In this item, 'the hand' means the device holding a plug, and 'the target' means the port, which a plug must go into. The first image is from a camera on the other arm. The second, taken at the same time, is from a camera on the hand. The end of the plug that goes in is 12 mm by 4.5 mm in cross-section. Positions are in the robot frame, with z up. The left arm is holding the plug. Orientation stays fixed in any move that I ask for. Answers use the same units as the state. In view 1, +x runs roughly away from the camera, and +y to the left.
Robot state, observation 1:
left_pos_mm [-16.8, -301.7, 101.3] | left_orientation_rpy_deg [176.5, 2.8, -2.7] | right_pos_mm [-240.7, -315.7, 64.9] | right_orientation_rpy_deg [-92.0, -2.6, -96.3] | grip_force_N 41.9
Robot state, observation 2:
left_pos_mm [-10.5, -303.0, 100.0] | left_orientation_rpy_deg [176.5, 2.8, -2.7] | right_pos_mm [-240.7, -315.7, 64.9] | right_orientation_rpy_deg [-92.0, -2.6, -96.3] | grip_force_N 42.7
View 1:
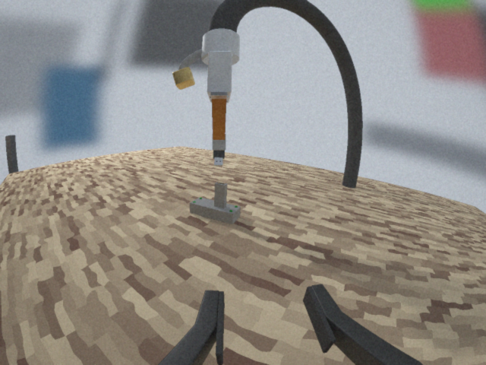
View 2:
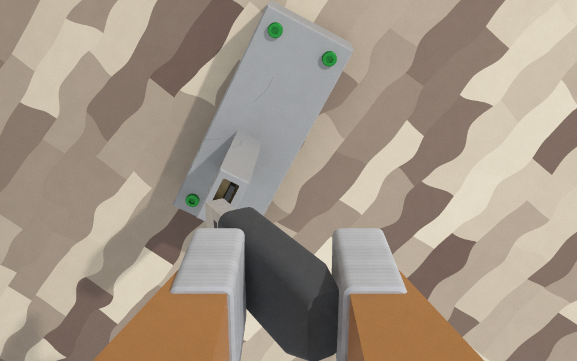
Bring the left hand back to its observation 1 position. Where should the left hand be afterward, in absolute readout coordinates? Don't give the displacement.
[-16.8, -301.7, 101.3]
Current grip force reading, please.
42.7 N
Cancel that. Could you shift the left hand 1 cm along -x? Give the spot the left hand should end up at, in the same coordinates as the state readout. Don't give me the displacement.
[-20.5, -303.0, 100.0]
